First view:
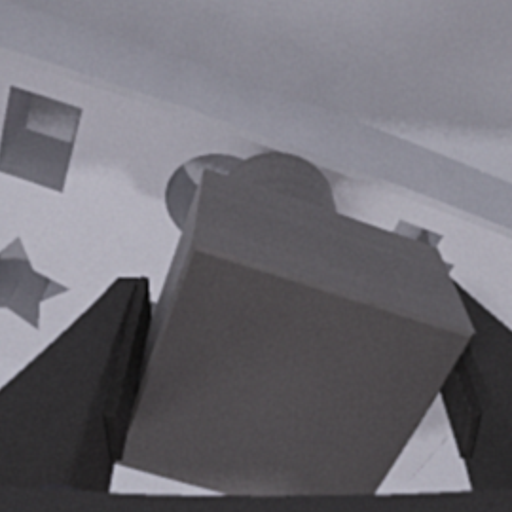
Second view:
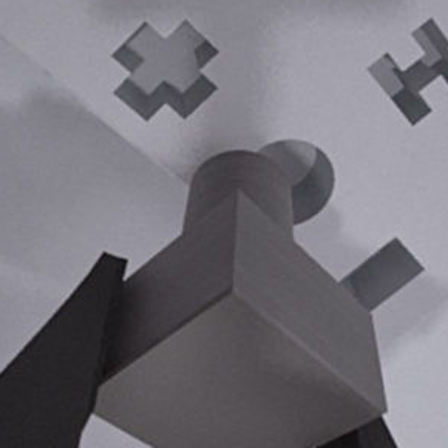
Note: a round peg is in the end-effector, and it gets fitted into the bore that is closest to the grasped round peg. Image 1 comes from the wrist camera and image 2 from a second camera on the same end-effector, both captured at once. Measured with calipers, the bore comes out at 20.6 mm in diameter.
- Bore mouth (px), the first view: (221, 203)
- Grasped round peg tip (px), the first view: (275, 207)
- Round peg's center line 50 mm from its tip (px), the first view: (284, 391)
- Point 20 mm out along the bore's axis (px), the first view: (203, 273)
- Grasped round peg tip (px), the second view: (240, 194)
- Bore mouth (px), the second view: (287, 184)
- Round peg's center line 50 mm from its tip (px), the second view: (230, 393)
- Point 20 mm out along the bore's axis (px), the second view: (308, 231)
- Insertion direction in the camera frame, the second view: [-0.20, -0.67, 0.71]
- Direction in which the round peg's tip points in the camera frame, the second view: [-0.03, -0.75, 0.66]
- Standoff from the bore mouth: 5.9 mm
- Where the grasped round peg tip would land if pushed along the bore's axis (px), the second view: (236, 181)
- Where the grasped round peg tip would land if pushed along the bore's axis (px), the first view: (277, 188)

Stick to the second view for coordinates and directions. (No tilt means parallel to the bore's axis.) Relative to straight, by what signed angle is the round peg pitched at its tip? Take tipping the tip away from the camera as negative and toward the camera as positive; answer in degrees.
+3°

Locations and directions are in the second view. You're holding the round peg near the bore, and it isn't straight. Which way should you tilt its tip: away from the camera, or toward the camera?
away

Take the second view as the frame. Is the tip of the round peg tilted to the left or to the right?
The tip is tilted to the right.

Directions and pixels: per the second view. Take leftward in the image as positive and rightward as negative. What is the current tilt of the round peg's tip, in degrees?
-11°

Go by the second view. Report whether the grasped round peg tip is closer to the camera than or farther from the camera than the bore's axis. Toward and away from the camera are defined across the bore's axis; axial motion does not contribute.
Closer

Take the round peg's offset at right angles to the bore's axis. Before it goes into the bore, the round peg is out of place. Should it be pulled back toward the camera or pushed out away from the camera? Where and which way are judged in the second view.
Pushed out

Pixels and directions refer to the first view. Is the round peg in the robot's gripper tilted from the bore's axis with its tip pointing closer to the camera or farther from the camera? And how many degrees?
Farther, 11°

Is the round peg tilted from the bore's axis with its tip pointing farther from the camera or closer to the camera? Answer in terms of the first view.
Farther
